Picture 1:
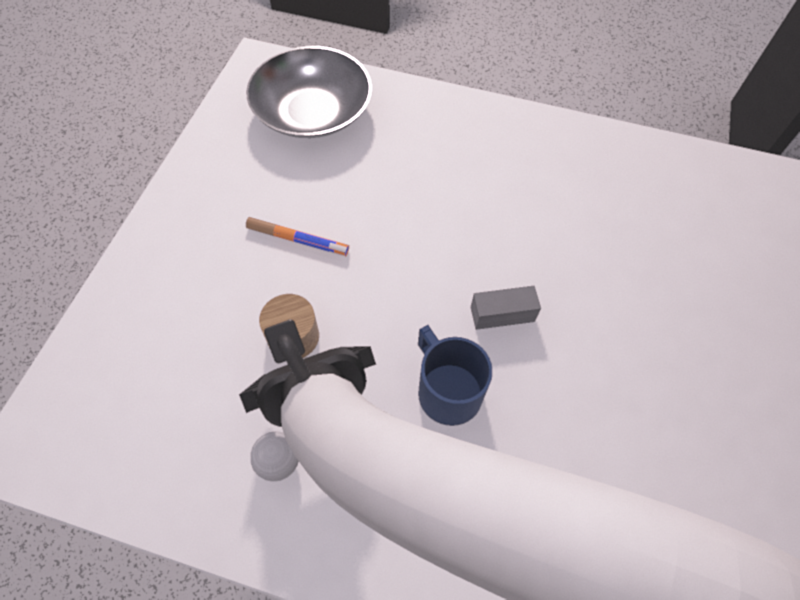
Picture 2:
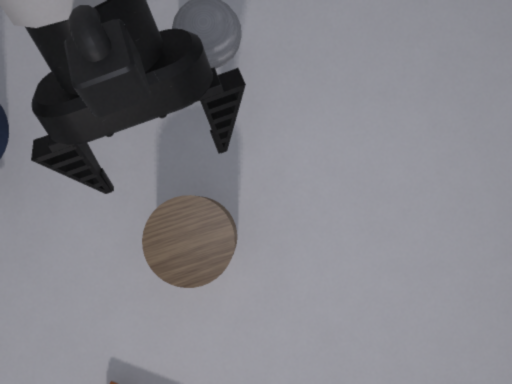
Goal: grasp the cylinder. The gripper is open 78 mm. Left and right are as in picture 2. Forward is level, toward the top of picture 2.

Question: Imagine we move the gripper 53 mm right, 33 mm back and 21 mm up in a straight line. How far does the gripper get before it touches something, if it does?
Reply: About 35 mm
